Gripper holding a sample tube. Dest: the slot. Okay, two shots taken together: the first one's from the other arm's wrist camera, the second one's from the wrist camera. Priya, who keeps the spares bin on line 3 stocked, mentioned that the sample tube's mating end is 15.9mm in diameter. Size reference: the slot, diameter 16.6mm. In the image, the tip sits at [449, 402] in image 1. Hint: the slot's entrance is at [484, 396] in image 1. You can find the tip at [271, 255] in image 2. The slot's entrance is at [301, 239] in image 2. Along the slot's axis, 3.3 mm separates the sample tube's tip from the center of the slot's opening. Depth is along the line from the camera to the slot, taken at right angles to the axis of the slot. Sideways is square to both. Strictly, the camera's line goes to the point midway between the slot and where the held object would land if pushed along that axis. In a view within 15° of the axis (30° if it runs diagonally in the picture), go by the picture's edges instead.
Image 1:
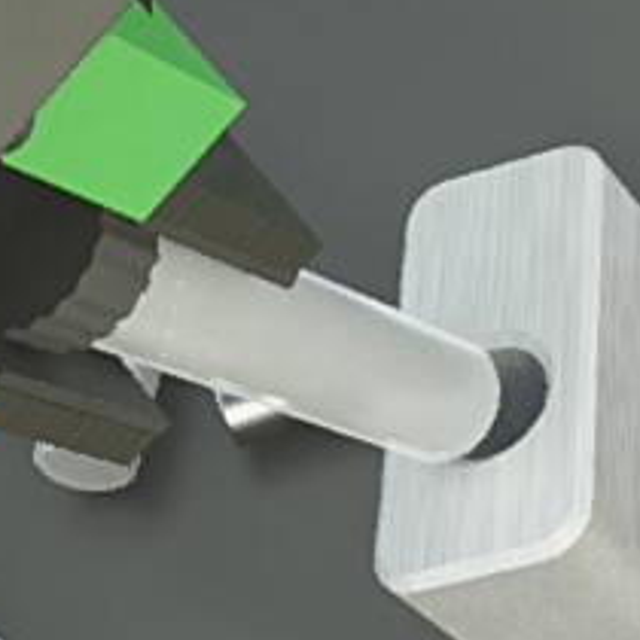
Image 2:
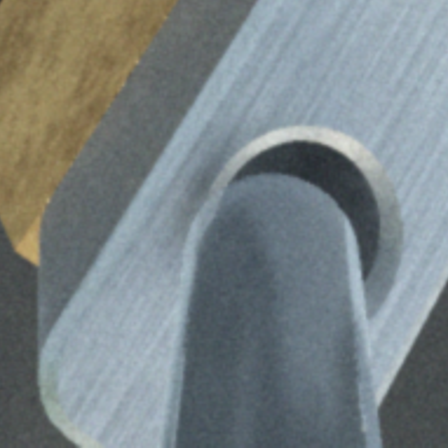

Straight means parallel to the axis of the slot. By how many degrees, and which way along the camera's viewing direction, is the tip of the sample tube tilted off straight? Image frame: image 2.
4° toward the camera
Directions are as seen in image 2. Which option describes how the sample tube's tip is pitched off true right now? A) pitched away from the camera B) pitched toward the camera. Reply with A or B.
B
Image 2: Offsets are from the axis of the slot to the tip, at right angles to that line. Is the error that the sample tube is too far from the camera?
No
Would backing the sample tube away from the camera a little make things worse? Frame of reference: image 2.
No
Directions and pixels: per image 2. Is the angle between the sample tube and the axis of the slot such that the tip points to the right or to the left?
right
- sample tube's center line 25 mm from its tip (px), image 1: [329, 355]
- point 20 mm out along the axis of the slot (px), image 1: [401, 318]
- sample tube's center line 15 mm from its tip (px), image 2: [270, 367]
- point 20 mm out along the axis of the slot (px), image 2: [356, 336]
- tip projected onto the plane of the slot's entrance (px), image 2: [264, 241]
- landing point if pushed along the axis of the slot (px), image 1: [462, 414]
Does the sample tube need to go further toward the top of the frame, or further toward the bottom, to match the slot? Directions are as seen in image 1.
Further toward the top
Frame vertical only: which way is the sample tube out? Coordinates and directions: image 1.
Toward the bottom
